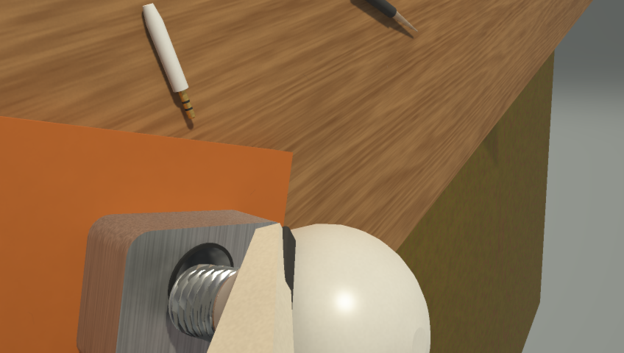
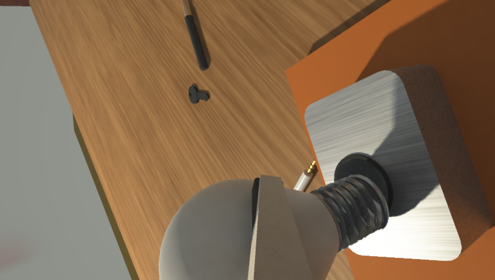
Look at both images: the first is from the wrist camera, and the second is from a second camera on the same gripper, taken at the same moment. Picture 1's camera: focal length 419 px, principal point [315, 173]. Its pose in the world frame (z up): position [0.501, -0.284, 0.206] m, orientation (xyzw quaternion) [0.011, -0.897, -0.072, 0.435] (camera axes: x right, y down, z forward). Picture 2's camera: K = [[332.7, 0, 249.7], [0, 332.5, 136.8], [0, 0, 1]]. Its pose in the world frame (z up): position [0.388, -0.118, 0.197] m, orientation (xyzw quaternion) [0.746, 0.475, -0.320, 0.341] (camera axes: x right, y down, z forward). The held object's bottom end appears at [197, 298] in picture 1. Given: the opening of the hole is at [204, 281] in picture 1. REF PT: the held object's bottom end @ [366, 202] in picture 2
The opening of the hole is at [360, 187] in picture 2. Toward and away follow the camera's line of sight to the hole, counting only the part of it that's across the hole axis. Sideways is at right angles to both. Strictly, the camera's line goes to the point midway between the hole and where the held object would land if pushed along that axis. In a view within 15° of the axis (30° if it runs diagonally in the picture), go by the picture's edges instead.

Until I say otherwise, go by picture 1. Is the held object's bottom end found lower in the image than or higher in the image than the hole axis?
Lower

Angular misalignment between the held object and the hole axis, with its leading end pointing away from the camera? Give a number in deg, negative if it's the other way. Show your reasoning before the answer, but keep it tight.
If it were straight, the held object would be seen about 43° from end-on
It's seen about 37° from end-on
Its tail end leans 43 - 37 = 6° nearer to the camera, so its leading end points further from the camera
Final answer: 6

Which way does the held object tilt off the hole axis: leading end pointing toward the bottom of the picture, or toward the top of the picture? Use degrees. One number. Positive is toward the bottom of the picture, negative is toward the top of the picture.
9

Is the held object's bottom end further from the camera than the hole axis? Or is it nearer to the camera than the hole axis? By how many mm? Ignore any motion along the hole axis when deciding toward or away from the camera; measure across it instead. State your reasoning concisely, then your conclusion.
Picture 1: leading end at [197, 298], hole at [204, 281]
Picture 2: leading end at [366, 202], hole at [360, 187]
Let g be the gap along the axis, d the offset away from picture 1's camera, and s the offset downward in picture 1
s ≈ 6.5 mm
In picture 1 it looks 1.0 mm out along the axis: 0.68 g + 0.73 d - 0.02 s = 1.0
In picture 2 it looks 0.8 mm out along the axis: 0.66 g - 0.51 d - 0.55 s = 0.8
Solving: g = 4.5 mm, d = -2.7 mm
Final answer: 2.7 mm nearer

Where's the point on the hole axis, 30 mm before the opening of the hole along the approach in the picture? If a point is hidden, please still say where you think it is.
[258, 307]

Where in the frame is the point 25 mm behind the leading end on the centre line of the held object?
[243, 308]

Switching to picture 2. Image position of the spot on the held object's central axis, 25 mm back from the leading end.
[318, 223]

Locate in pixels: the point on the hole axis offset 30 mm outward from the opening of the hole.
[313, 209]

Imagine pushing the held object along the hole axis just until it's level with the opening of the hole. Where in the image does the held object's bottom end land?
[372, 198]

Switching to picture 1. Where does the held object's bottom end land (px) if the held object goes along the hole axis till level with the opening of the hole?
[190, 294]
